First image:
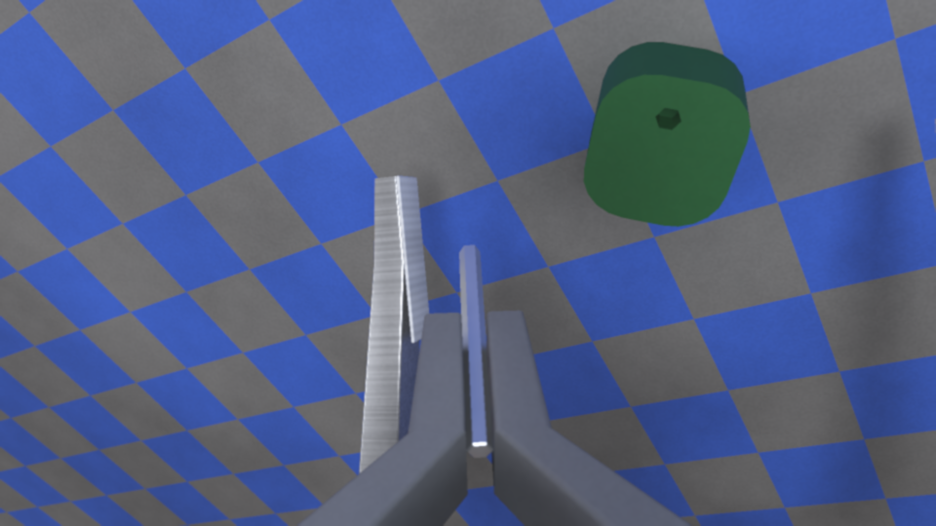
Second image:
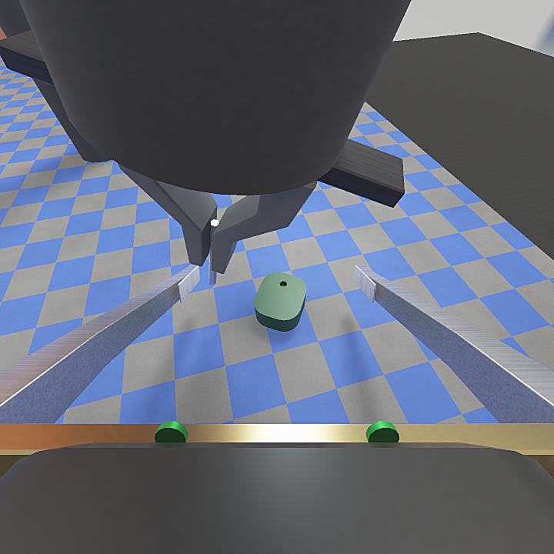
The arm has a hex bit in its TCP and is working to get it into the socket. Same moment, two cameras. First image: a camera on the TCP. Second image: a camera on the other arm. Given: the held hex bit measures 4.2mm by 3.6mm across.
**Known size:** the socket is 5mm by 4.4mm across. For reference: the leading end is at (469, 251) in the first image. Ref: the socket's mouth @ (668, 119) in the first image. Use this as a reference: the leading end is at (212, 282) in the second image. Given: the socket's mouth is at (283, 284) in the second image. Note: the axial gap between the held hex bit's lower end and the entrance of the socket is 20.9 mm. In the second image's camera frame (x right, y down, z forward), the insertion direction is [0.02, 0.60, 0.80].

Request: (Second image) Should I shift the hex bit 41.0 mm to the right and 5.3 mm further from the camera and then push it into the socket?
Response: Not yet. Swing the hex bit's back end 13° to the left and 7° further from the camera, pivoting on its leading end. Roll it 6° clockwise, as seen from its back end. Then make that move, and push it straight in.
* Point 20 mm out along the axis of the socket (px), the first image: (666, 174)
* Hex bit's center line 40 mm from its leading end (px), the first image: (477, 412)
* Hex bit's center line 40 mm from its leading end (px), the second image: (214, 234)
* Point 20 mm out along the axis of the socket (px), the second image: (283, 264)
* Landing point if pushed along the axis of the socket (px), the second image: (219, 302)
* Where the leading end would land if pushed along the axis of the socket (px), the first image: (490, 193)

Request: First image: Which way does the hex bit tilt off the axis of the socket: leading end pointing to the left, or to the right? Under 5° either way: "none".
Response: Left

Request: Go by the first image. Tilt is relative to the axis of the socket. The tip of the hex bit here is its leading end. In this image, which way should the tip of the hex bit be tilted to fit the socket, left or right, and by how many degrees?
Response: Right, 15 degrees
